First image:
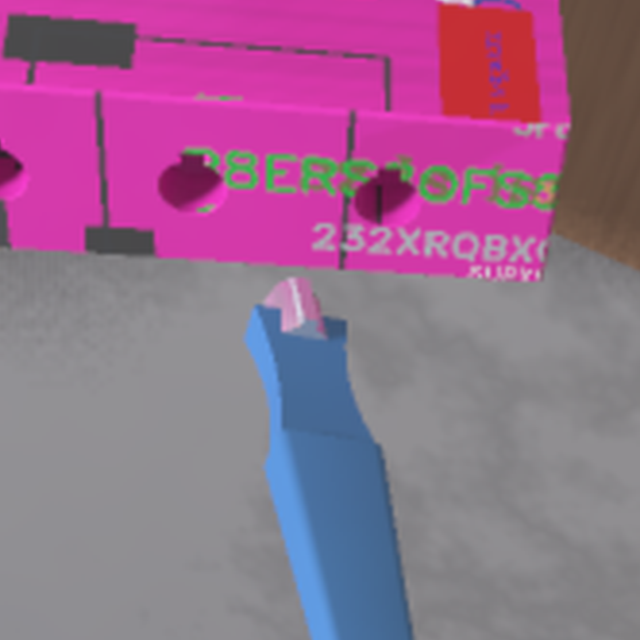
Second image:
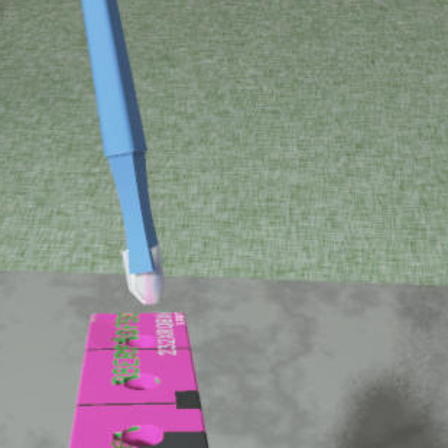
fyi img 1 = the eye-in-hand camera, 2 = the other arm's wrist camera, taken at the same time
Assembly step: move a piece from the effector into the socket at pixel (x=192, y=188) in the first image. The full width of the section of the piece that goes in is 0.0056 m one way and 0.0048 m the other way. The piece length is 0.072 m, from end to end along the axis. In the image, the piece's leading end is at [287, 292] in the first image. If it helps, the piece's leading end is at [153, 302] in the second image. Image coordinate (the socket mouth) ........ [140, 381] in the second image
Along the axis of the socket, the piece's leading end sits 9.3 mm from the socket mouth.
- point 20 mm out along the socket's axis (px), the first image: [179, 364]
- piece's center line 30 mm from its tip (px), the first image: [341, 538]
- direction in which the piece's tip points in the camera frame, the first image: [-0.22, -0.72, 0.66]
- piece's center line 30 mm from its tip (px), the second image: [114, 86]
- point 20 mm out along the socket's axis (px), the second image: [138, 245]
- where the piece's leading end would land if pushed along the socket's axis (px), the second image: [153, 360]
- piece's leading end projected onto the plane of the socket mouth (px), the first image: [289, 214]
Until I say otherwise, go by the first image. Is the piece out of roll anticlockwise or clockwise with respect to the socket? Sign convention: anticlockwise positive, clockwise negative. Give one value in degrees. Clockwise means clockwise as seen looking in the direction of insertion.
-13.9
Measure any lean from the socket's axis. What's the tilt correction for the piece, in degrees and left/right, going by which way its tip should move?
7.9° right
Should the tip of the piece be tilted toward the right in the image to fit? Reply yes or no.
yes
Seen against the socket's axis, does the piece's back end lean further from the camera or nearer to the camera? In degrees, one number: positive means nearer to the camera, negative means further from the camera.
9.6
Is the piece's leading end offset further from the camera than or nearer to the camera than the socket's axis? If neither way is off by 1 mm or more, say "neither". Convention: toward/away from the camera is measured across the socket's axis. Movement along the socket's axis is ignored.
further
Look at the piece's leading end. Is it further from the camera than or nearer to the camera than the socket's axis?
further
